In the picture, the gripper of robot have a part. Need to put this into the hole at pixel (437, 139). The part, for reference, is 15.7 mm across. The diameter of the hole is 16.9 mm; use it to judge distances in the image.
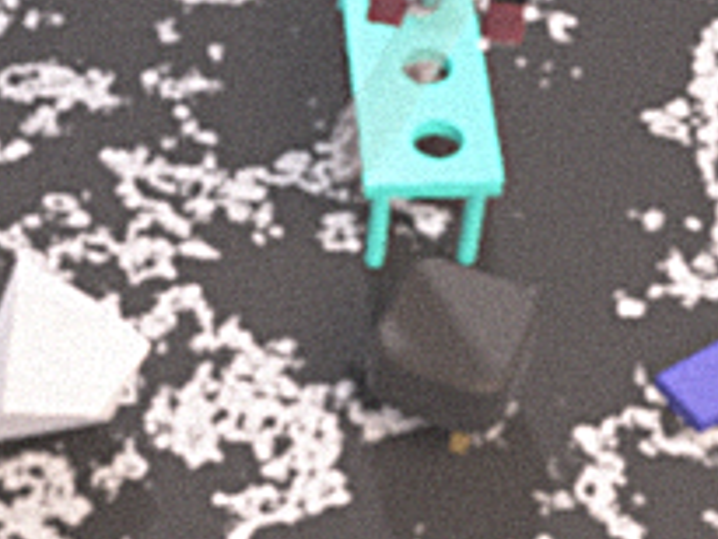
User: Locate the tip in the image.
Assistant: [339, 177]
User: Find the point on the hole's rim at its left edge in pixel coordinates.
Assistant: [409, 137]
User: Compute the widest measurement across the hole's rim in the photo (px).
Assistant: 57 px
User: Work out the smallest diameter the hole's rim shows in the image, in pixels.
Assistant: 41 px
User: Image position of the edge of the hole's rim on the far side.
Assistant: [439, 119]
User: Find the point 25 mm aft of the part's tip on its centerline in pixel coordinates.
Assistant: [369, 127]
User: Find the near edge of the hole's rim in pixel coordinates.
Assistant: [435, 160]
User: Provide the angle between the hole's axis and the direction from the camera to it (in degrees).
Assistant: 43 deg
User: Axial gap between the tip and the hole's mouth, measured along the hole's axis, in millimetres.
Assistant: 2.8 mm
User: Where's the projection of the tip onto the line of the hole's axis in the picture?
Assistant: [438, 133]
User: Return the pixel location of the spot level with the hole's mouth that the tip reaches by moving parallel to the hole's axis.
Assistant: [338, 183]
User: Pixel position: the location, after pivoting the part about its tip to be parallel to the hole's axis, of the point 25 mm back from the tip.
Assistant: [344, 120]
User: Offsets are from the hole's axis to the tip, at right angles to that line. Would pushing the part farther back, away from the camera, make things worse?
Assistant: No
